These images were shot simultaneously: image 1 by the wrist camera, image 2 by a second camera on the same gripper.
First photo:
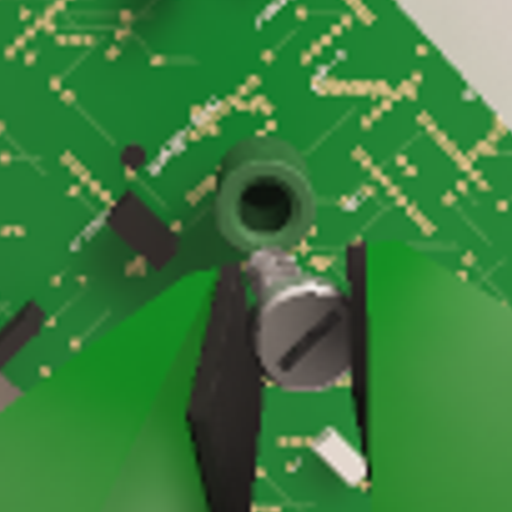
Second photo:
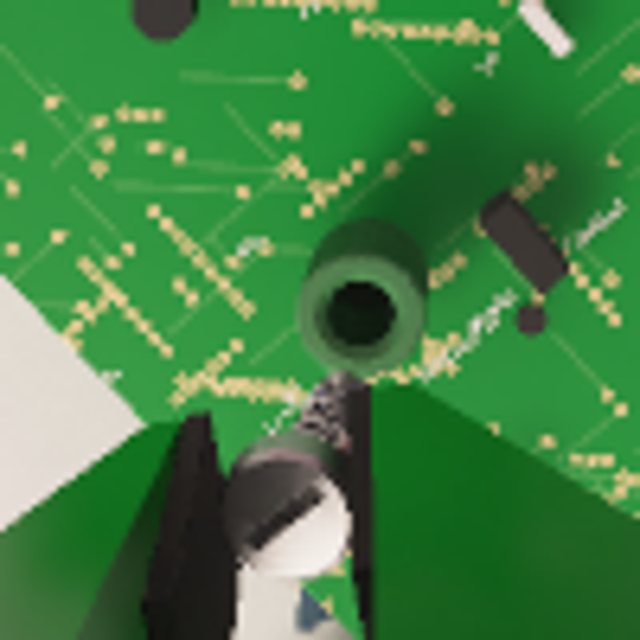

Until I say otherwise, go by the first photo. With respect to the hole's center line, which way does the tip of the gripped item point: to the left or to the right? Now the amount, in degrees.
left, 7 deg
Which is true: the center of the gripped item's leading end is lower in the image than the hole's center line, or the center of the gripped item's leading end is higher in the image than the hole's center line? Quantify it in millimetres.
0.0 mm
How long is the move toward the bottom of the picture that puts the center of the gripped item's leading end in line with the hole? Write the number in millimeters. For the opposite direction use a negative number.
0.0
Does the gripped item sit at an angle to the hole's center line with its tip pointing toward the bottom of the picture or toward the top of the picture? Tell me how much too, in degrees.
down, 2 deg
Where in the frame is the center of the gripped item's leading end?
(270, 271)
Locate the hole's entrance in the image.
(265, 210)
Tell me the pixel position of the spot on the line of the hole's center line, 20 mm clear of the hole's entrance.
(268, 252)
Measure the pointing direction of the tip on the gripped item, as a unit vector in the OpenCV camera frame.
[-0.25, -0.32, 0.92]
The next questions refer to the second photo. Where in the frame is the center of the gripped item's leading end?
(344, 400)
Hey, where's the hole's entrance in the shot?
(360, 317)
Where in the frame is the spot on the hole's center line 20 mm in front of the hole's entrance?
(349, 375)
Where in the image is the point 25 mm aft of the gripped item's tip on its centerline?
(288, 511)
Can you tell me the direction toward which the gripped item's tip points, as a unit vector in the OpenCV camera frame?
[0.13, -0.41, 0.90]
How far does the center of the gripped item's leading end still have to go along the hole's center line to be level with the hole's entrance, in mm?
27.5 mm
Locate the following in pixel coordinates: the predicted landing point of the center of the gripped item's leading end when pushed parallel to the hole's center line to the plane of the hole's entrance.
(360, 316)
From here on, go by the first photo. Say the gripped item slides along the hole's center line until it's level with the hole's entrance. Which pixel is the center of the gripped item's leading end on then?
(264, 210)
